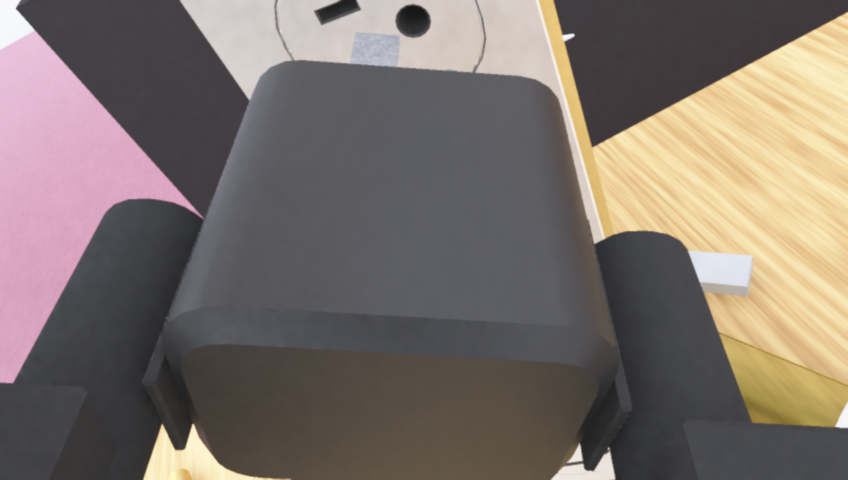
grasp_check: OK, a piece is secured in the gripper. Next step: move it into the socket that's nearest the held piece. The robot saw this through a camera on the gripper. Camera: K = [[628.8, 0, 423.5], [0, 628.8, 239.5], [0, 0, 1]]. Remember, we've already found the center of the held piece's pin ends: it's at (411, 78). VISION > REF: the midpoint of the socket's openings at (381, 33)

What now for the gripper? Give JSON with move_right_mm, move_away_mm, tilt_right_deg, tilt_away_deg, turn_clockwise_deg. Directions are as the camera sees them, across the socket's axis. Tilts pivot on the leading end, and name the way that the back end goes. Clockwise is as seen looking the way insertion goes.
{"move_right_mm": -5.4, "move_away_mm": 1.9, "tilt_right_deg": 0, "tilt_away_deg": 0, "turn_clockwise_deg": -26}
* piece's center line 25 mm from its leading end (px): (404, 187)
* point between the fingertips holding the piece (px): (400, 244)
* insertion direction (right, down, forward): [0.02, -0.72, 0.70]
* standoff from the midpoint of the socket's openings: 16.2 mm
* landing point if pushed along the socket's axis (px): (414, 26)
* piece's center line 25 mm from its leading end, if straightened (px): (404, 187)
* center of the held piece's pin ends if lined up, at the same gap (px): (374, 84)
